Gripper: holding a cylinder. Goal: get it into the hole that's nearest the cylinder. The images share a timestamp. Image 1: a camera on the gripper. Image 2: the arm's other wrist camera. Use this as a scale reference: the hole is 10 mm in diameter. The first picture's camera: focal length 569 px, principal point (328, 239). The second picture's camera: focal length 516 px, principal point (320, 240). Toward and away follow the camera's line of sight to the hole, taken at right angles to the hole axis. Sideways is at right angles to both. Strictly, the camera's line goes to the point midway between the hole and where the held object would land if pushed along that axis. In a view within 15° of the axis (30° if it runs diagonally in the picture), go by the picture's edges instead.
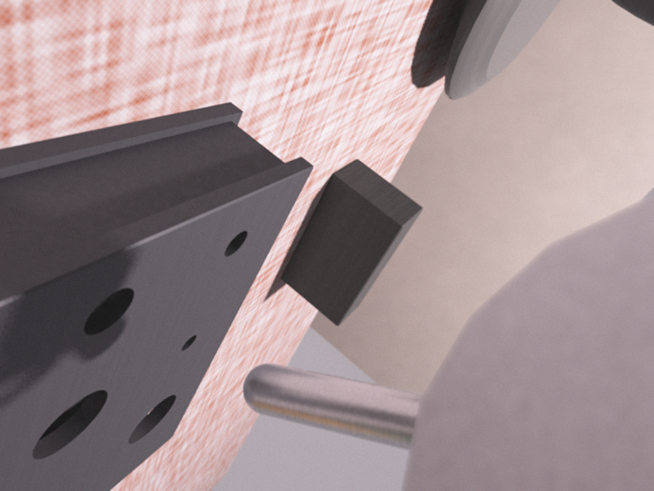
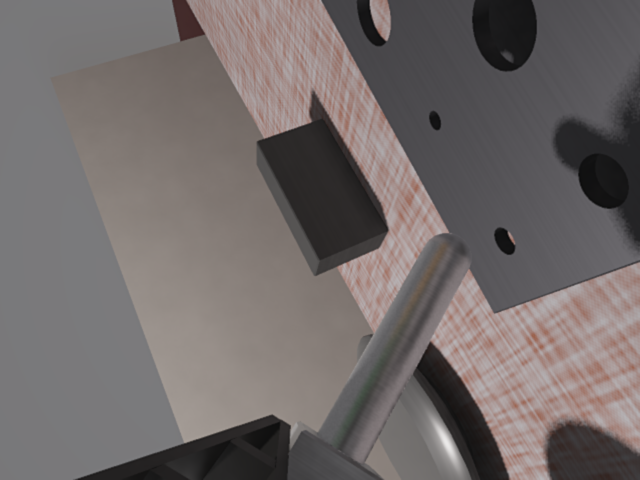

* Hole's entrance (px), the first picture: (110, 311)
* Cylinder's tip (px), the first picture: (247, 384)
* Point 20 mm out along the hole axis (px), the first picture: (196, 392)
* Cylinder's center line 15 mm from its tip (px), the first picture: (325, 401)
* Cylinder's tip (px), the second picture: (457, 237)
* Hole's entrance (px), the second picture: (602, 181)
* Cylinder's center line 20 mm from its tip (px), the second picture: (403, 334)
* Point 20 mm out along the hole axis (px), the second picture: (509, 223)
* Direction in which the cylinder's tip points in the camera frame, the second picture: [0.52, -0.81, 0.26]
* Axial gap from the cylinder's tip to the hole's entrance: 0.0238 m
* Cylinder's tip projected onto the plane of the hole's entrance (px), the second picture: (559, 191)
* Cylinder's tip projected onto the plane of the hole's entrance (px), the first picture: (151, 297)
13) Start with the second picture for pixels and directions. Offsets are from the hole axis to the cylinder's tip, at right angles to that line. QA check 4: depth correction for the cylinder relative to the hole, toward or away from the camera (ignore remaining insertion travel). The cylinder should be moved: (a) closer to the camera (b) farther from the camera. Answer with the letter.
a
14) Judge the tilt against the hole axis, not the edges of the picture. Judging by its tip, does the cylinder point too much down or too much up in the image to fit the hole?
up
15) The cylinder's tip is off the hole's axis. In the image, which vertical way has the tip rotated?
Up
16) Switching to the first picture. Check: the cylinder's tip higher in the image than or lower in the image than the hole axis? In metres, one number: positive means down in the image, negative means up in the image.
-0.0063
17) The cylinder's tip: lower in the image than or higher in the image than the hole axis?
Higher
